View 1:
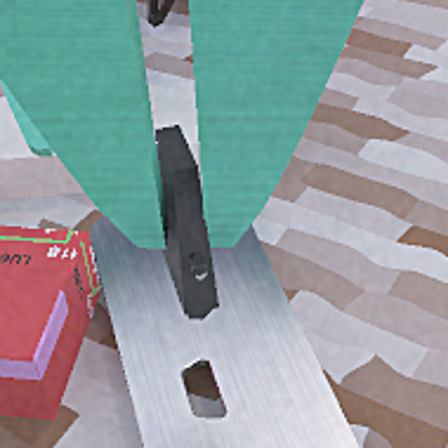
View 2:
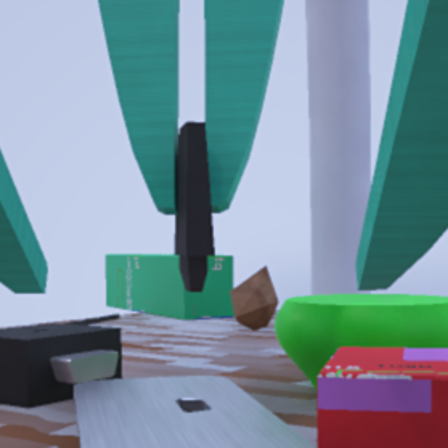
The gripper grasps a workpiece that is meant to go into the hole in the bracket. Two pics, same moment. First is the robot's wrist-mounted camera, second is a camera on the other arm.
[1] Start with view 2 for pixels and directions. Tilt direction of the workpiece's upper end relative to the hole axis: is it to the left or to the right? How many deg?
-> 0°

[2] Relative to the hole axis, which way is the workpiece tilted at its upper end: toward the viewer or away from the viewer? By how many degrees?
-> 0°
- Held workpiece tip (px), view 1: [191, 305]
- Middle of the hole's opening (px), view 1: [202, 389]
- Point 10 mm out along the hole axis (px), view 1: [199, 359]
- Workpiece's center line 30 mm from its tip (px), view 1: [179, 183]
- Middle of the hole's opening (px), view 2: [193, 404]
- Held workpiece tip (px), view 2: [194, 291]
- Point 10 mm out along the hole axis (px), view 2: [193, 362]
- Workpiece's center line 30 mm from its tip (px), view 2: [192, 158]
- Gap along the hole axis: 26.4 mm
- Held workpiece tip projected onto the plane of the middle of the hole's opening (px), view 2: [195, 404]
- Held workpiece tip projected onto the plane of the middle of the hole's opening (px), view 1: [199, 388]
